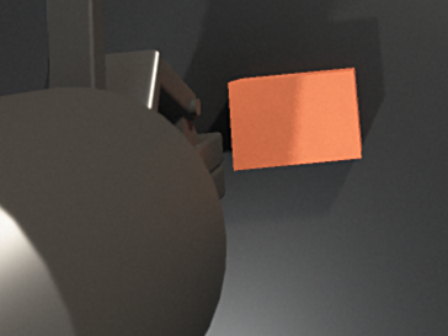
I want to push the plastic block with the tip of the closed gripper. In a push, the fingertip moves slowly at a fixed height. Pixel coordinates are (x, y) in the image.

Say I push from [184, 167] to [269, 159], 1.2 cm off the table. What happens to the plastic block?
It slides, and turns counterclockwise by about 15° (seen from above).
